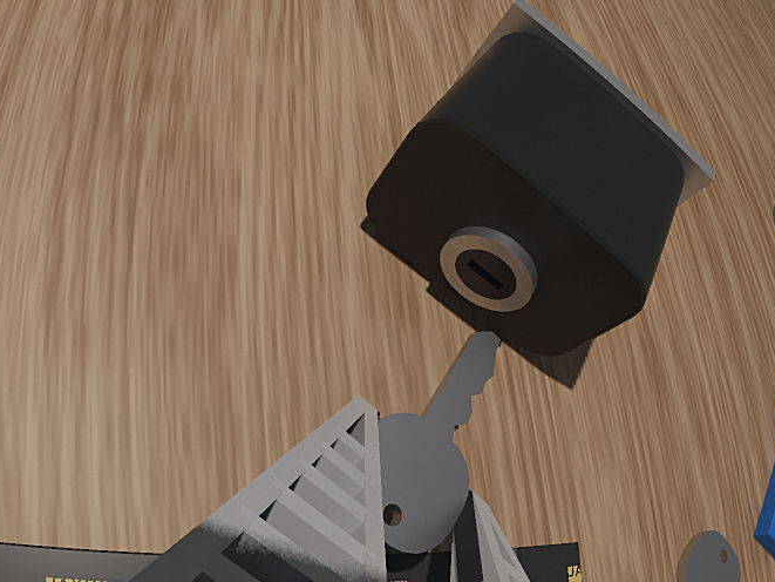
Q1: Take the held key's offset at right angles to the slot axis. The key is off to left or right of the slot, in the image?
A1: Right

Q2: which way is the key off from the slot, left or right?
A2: right

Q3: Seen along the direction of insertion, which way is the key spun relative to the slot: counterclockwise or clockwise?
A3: It's spun clockwise.

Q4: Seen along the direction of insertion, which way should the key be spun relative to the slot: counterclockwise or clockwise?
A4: It should be spun counterclockwise.

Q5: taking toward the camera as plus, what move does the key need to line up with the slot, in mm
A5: +2.8 mm

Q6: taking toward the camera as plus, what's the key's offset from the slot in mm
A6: -2.8 mm

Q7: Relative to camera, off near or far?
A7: Far
